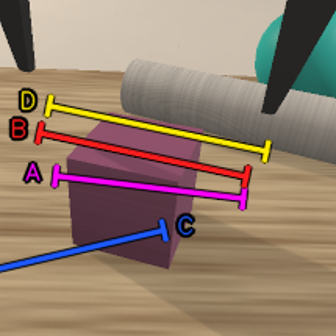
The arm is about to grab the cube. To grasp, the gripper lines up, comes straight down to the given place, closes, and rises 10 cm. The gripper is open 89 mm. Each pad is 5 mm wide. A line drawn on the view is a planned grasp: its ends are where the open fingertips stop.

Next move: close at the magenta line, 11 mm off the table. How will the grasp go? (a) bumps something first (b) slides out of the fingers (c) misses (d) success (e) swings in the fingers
d
